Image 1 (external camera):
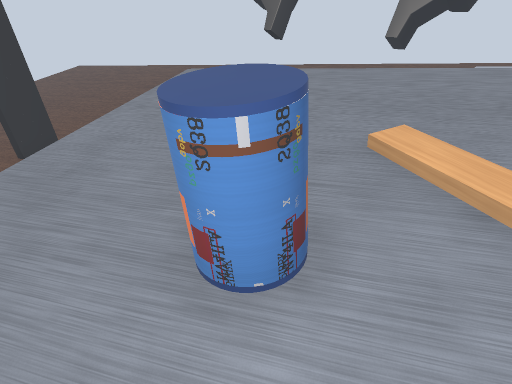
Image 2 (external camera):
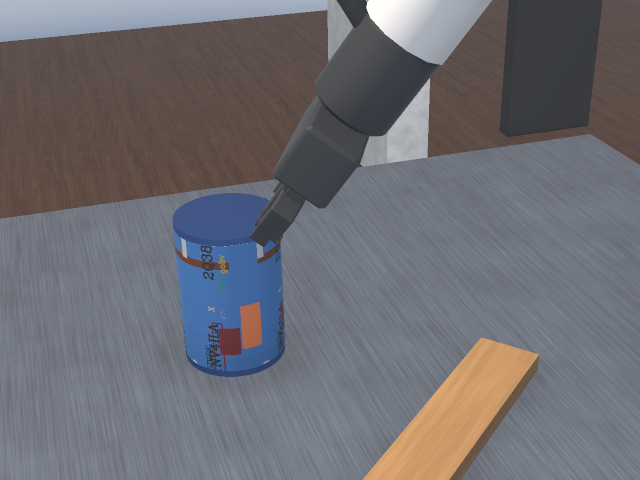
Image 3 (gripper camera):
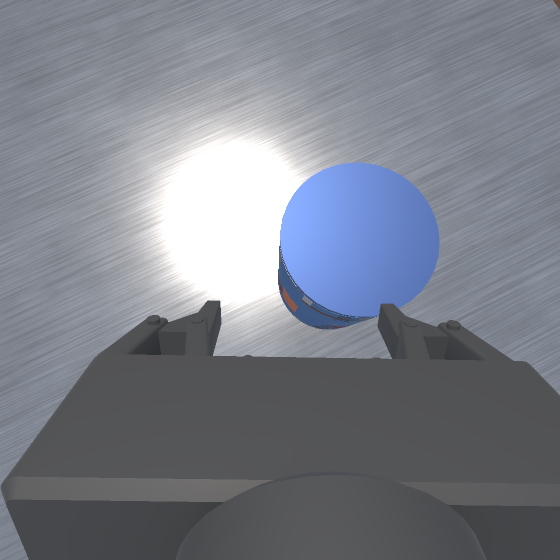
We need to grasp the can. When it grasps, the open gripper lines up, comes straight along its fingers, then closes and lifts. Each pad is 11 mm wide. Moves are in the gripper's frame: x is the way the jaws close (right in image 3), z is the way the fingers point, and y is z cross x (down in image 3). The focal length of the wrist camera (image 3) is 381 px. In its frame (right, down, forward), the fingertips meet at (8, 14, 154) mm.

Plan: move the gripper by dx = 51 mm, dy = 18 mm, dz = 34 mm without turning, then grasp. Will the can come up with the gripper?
No.
